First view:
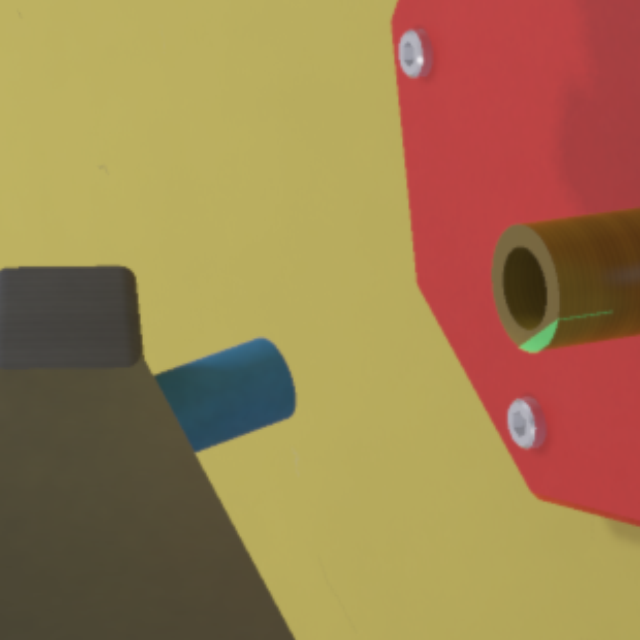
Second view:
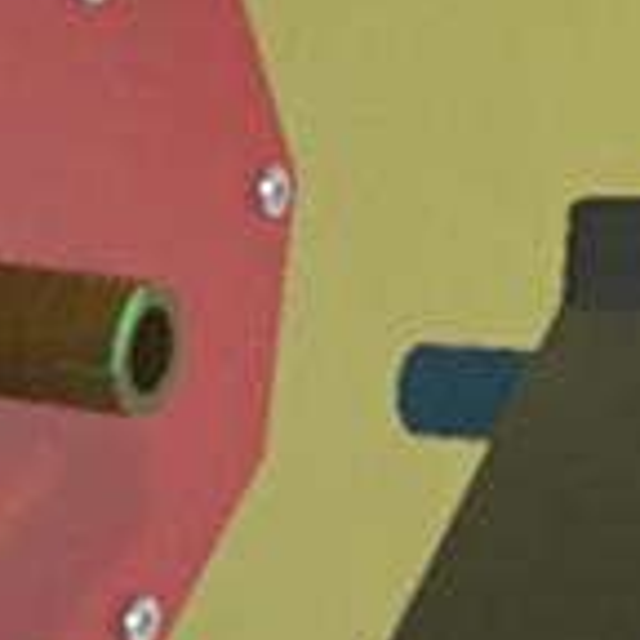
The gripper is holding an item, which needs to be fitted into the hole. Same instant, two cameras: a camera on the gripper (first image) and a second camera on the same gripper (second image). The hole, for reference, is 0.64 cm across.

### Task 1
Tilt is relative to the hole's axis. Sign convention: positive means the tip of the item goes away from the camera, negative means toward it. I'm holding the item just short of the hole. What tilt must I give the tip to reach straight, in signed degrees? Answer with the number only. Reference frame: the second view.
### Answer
-10
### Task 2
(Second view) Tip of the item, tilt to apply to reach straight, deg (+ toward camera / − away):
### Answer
10°
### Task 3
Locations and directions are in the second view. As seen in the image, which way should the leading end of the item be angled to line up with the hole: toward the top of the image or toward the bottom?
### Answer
top
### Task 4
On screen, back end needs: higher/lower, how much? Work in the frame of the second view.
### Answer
Lower, 3°
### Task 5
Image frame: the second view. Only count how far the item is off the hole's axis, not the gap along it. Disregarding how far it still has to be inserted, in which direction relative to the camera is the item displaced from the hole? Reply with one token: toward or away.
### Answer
toward
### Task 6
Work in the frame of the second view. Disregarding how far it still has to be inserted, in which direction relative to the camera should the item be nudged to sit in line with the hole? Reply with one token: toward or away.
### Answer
away
